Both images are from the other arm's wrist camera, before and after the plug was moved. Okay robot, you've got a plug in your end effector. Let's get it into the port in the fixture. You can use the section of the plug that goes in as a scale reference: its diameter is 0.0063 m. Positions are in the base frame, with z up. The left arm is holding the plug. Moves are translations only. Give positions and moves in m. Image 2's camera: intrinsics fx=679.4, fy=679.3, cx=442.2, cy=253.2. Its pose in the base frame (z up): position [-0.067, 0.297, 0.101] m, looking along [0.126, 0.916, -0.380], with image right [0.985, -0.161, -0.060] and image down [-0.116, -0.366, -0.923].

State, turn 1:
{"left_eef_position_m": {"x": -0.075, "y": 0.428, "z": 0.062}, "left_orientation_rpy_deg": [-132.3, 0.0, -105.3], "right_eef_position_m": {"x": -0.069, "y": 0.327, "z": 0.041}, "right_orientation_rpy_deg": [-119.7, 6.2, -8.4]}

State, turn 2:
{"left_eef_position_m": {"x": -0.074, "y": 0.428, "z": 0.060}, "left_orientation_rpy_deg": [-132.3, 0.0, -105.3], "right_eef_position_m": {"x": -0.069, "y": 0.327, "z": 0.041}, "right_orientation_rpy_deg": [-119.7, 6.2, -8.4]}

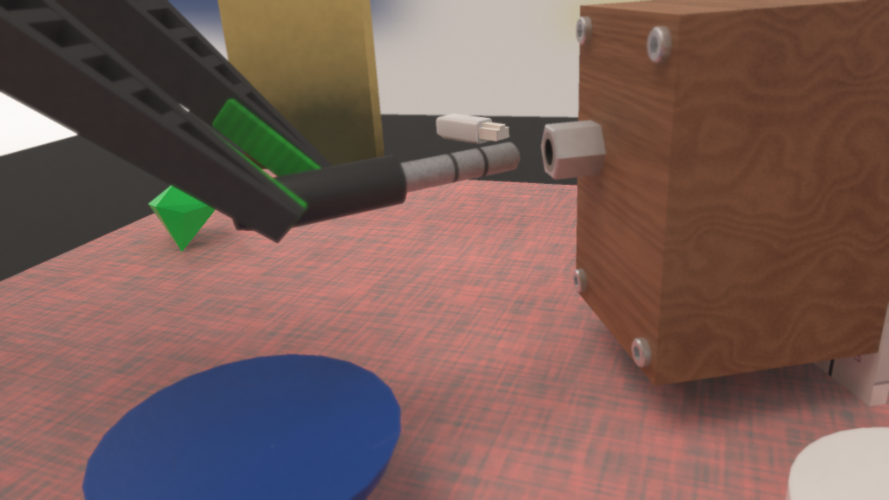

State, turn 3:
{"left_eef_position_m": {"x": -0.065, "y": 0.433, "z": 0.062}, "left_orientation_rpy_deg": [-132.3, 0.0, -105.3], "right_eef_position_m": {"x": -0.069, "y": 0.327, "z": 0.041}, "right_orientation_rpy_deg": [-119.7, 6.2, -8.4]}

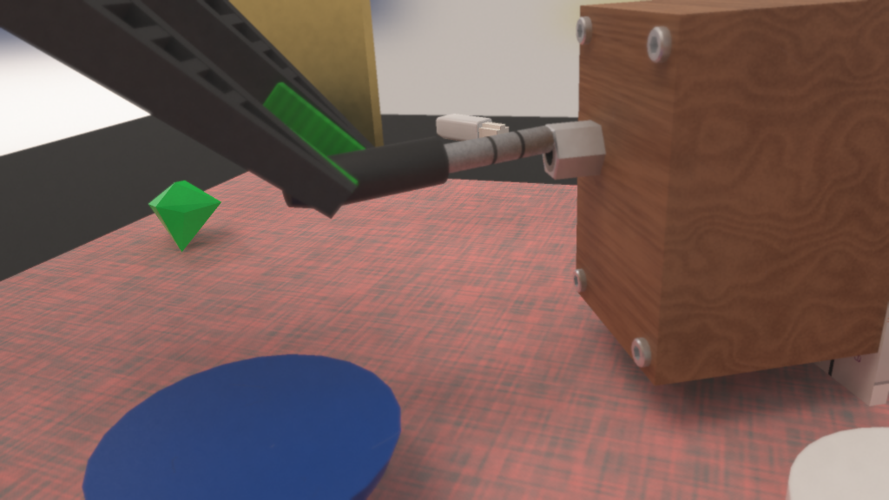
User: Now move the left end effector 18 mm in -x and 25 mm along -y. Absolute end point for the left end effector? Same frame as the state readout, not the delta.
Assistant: {"x": -0.083, "y": 0.408, "z": 0.062}
